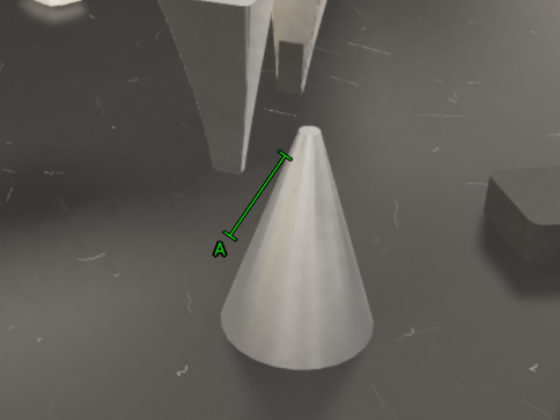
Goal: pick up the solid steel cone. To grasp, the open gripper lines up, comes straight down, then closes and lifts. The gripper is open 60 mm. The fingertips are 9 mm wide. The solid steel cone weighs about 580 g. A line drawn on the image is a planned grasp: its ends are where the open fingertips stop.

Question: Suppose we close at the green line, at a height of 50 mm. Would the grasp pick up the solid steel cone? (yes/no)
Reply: no
